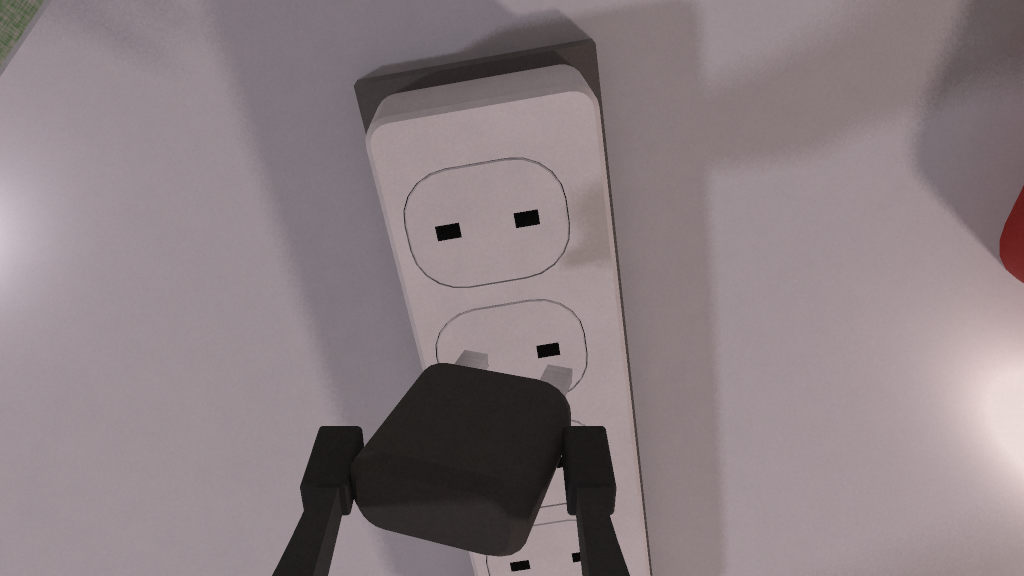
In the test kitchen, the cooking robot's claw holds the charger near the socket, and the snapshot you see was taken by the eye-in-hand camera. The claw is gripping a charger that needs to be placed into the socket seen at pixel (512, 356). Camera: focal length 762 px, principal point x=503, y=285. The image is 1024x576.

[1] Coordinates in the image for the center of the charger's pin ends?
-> x=517, y=364

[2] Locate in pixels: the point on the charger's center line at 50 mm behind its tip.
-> x=441, y=494

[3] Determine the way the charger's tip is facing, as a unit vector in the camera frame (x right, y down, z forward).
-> [0.31, -0.42, 0.85]

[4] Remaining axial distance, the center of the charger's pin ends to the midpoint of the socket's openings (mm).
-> 33.3 mm

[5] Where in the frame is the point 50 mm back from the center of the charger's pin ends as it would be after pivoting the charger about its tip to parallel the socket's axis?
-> x=532, y=504

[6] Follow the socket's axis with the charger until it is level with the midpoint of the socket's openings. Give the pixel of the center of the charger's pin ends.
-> x=511, y=302

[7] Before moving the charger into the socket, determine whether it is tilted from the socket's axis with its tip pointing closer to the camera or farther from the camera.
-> farther

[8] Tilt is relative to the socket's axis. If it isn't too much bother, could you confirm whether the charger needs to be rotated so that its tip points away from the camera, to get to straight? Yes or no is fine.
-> No

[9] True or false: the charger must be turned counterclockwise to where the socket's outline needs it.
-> True

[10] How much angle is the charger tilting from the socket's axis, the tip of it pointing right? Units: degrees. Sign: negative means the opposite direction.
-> 20.5

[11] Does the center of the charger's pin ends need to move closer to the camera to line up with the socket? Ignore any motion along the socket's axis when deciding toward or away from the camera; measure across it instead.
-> no

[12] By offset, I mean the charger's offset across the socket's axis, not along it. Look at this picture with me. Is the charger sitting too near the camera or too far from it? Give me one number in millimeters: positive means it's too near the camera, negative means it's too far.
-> +18.1 mm

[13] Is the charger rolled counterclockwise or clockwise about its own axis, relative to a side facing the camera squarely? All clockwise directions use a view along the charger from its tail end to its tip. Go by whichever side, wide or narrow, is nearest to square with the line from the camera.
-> counterclockwise
